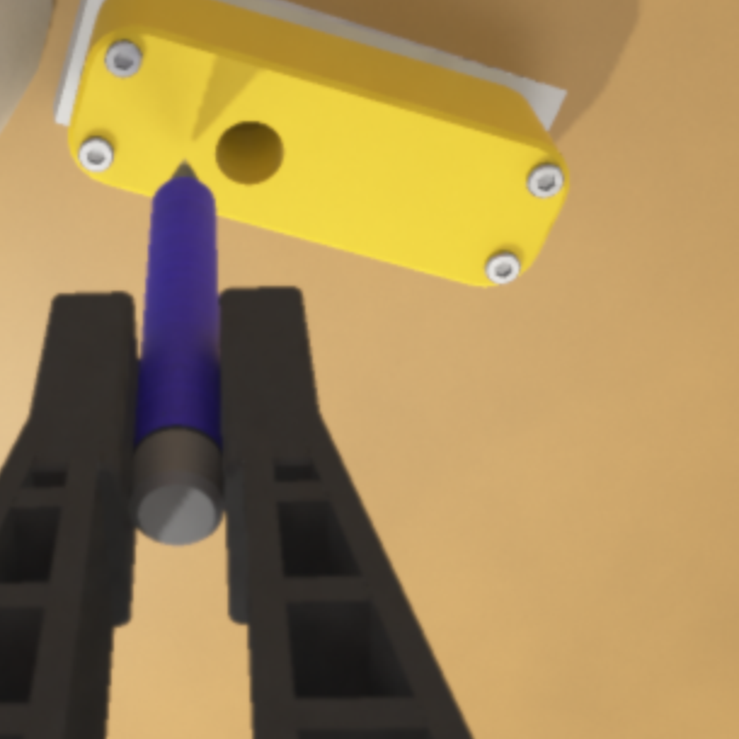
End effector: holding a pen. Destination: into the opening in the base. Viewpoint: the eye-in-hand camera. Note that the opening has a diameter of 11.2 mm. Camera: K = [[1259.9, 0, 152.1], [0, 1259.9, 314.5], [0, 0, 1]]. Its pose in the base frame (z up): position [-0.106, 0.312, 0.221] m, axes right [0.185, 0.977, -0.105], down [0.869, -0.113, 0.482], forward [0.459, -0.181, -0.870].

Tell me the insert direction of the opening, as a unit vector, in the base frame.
[-0.03, -0.07, -1.00]
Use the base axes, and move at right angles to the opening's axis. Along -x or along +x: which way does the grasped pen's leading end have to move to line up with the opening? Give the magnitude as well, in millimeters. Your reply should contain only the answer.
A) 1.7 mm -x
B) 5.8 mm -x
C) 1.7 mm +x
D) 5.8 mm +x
C
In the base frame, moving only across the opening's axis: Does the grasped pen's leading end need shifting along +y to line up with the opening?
yes
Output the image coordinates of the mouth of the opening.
[249, 153]
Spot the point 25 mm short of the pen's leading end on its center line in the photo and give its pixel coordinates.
[183, 231]
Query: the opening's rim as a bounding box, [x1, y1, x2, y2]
[215, 120, 284, 184]
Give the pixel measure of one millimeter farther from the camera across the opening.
5.8
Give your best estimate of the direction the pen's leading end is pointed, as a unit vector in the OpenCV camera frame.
[0.03, -0.50, 0.86]
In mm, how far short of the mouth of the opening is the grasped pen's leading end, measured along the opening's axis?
3.1 mm
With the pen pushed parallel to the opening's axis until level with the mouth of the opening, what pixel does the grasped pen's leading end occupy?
[184, 154]
